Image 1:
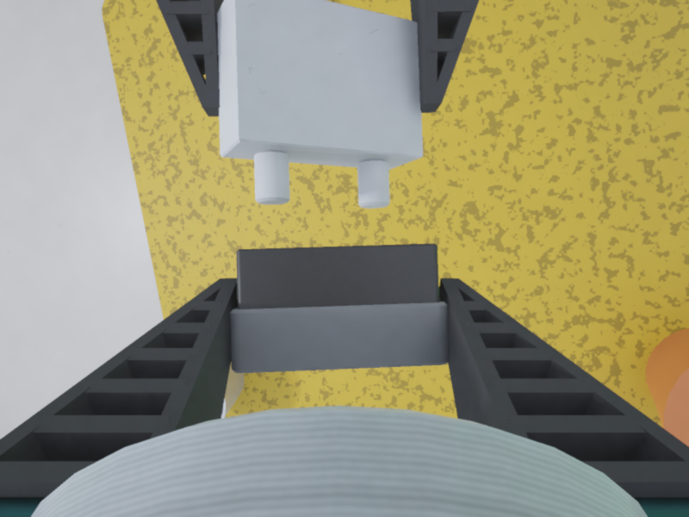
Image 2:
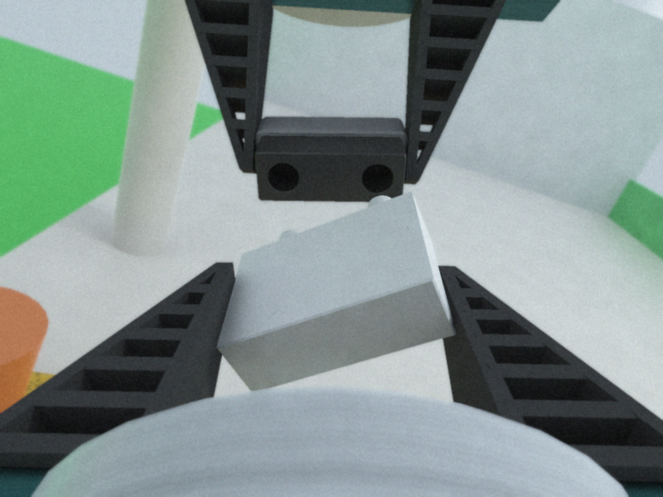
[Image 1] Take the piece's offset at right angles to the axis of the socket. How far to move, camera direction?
8 mm toward the camera.
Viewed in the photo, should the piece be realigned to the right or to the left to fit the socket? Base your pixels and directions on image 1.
Right
